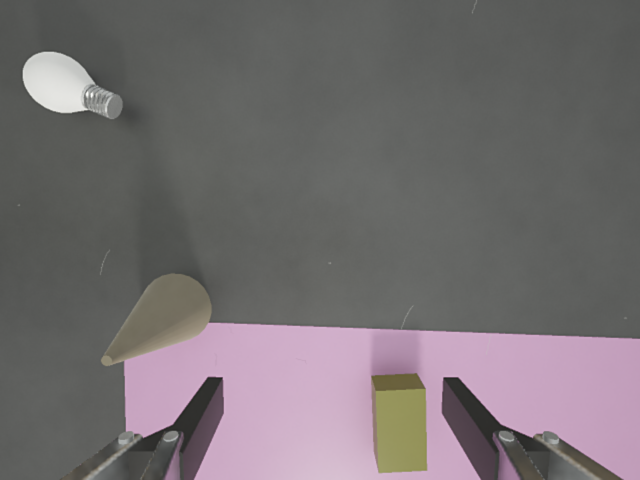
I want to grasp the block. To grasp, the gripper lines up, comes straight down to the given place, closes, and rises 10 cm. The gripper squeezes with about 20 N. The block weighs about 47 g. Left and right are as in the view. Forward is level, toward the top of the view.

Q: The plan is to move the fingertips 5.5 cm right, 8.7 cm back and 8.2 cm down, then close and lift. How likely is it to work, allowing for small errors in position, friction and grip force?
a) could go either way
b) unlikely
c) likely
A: a

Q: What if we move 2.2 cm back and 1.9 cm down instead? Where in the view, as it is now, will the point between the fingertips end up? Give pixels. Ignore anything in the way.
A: (331, 415)

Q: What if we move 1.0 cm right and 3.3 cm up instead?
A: (363, 444)
